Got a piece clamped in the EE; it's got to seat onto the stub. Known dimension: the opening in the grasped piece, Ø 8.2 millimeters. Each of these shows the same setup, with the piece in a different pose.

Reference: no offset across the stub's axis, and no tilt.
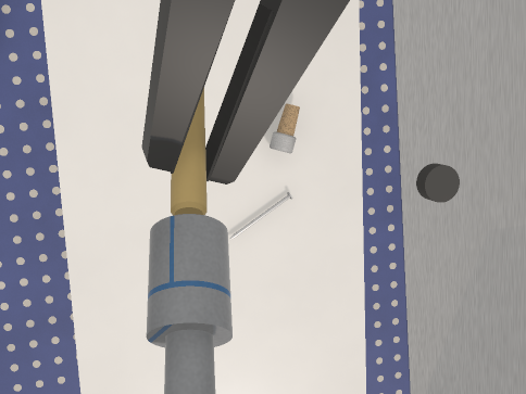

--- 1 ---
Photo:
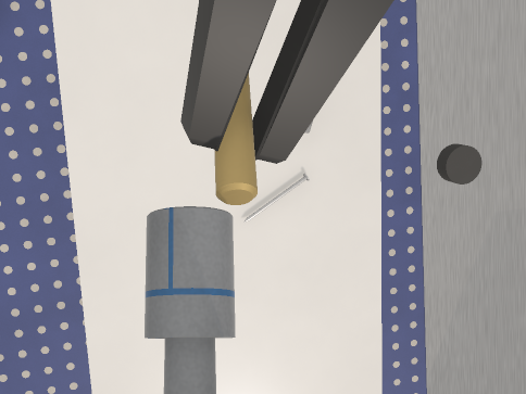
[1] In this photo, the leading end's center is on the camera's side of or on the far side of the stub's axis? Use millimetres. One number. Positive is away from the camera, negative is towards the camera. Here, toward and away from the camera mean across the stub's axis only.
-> 2.7
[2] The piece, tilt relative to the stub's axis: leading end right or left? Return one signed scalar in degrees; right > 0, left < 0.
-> 1
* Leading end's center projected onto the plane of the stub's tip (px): (189, 205)
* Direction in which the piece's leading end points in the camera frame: [-0.01, -0.96, 0.27]
